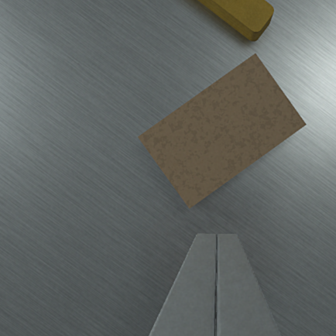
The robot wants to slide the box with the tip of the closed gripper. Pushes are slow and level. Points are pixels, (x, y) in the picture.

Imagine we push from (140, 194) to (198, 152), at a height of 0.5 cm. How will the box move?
It slides along with almost no turn.
